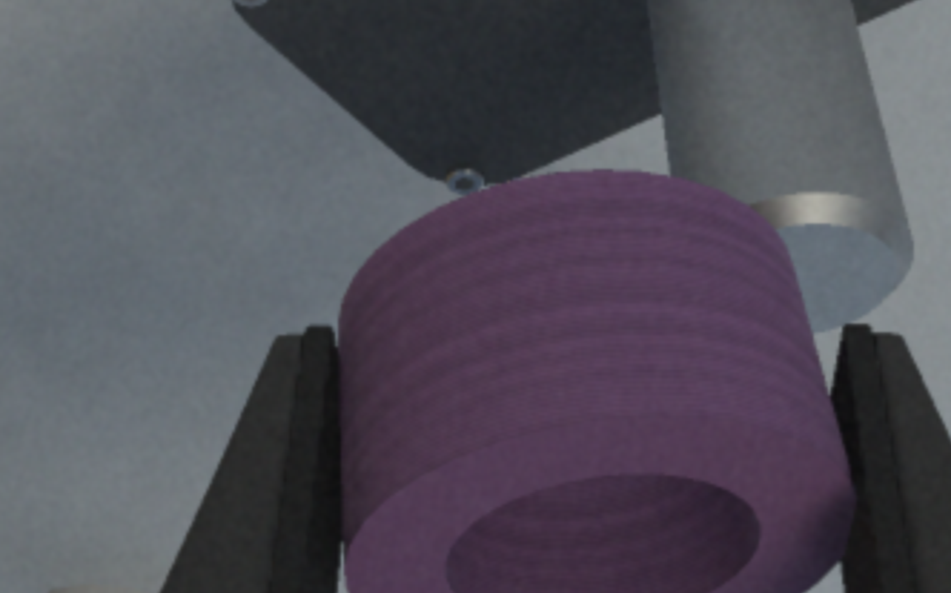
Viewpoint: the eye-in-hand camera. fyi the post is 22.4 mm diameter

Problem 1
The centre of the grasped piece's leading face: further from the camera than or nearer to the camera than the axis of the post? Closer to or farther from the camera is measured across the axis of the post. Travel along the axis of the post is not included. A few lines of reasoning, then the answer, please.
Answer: Leading end at [568, 314], post at [801, 282]
Gap along the axis ≈ 11.0 mm
Pushed straight on, it lands at [561, 210]
Its miss has a component of 99.5 px nearer to the camera
Scale that way ≈ 6.4 px/mm
Offset = 99.5 / 6.4 = 15.5 mm
=> Nearer

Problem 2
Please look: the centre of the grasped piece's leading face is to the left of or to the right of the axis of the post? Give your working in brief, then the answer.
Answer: Leading end at [568, 314], post at [801, 282]
Gap along the axis ≈ 11.0 mm
Pushed straight on, it lands at [561, 210]
Its miss has a component of 228.3 px to the left
Scale that way ≈ 10.77 px/mm
Offset = 228.3 / 10.77 = 21.2 mm
=> Left

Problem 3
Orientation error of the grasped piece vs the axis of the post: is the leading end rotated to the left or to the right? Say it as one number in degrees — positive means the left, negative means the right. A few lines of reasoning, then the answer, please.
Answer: Leading end at [568, 314]
20 mm back along its center line: [600, 534]
If it were straight, that would be at [582, 535]
The difference has a component of 17.8 px to the right
At about 13.06 px/mm, that's 17.8 / 13.06 = 1.4 mm
Its rear end leans asin(1.4 / 20) = 4° that way, so its leading end points to the left
=> +4

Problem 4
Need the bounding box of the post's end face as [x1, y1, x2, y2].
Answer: [706, 223, 897, 336]

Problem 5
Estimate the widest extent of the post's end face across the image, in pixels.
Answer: 193

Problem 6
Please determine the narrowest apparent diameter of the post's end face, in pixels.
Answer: 110

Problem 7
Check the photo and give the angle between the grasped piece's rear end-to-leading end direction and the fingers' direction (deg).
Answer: 7

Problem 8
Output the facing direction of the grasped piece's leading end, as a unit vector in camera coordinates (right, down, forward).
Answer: [-0.11, -0.69, 0.72]

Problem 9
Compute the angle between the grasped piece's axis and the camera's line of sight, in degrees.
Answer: 56
